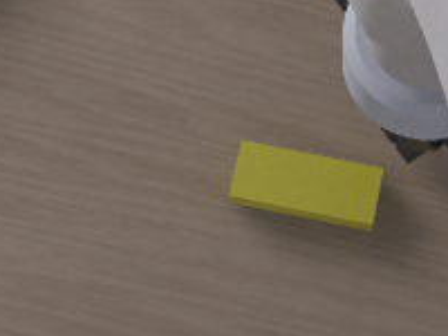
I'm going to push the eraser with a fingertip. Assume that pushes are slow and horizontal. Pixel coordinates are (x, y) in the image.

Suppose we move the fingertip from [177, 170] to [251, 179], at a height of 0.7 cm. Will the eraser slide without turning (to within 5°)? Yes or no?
Yes

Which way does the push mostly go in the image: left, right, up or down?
right
